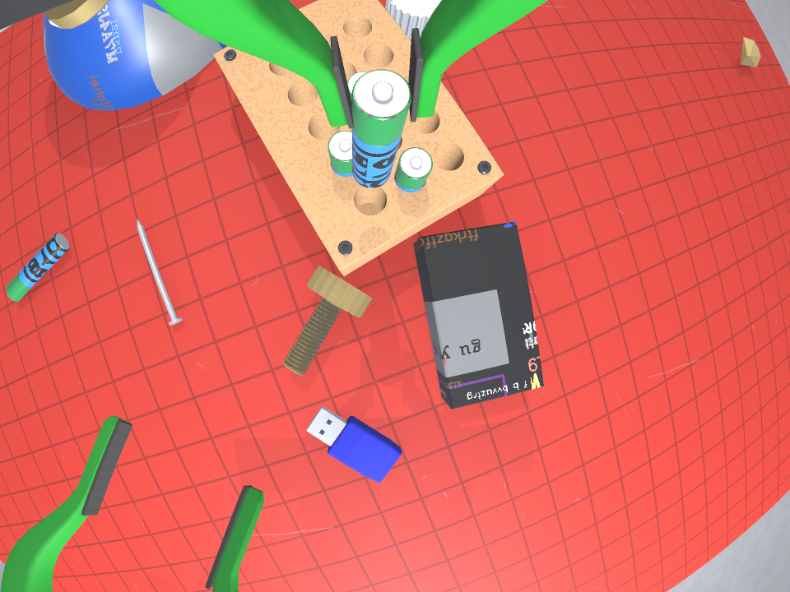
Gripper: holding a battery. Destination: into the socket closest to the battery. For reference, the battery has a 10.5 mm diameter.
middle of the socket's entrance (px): (370, 199)
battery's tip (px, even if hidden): (371, 170)
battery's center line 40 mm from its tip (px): (380, 103)
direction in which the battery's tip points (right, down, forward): [-0.09, 0.02, 1.00]
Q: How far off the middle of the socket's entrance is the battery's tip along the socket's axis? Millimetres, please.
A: Hard to tell when looking along the axis: roughly 23 to 39 mm. A side view would settle it.
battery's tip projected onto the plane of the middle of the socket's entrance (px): (369, 194)
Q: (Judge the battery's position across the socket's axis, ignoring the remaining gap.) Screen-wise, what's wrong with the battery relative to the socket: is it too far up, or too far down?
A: It's too far up on the screen.
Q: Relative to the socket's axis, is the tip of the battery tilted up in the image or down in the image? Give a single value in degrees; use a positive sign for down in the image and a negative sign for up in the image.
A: 1
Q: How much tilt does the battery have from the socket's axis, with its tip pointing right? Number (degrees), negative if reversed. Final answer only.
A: -1
